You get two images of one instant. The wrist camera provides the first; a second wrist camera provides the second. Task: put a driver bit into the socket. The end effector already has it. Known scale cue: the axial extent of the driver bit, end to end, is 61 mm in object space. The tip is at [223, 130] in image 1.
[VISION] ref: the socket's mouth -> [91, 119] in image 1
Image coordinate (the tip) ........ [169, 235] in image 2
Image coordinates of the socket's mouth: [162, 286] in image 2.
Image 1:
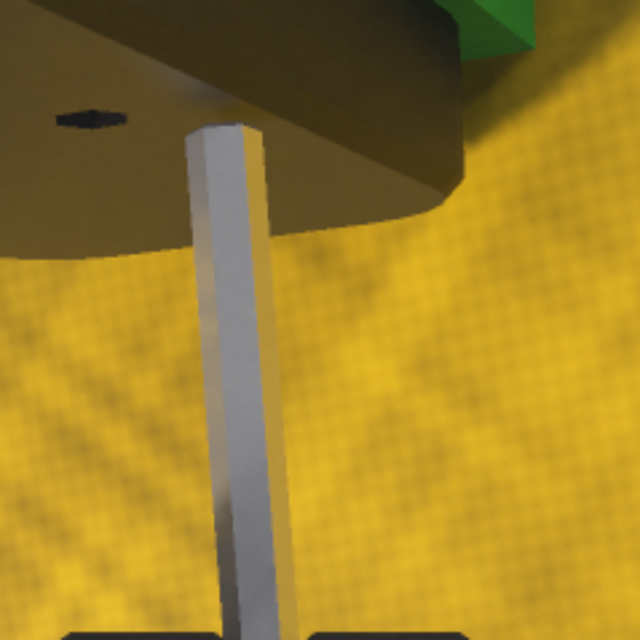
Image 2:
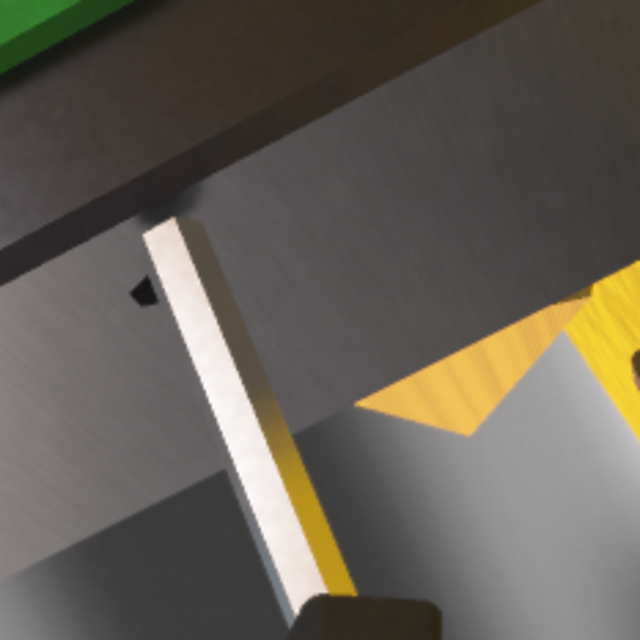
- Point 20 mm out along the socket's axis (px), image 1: [106, 418]
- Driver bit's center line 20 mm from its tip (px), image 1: [245, 429]
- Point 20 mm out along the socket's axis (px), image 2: [257, 511]
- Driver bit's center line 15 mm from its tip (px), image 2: [241, 410]
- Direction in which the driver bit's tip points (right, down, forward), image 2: [-0.36, -0.88, 0.31]
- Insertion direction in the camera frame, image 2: [-0.38, -0.88, 0.28]
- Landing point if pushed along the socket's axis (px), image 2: [163, 221]
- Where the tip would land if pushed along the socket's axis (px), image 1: [222, 111]
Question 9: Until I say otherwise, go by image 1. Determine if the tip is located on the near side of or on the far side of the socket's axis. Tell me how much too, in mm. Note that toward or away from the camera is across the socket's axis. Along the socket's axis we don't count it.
1 mm to the near side
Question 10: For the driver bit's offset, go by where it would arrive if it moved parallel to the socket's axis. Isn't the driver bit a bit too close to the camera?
Yes
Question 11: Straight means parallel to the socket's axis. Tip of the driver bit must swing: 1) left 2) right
2
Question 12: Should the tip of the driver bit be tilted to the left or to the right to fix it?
The tip should be tilted to the right.
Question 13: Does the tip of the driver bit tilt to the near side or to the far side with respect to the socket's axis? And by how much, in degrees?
2° to the far side
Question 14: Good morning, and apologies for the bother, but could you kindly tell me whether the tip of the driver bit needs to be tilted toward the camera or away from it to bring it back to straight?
Toward
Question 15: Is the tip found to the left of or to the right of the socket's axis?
Right
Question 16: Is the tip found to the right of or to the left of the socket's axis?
Right
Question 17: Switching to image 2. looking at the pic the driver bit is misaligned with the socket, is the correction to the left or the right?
to the left
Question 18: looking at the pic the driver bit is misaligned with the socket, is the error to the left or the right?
to the right
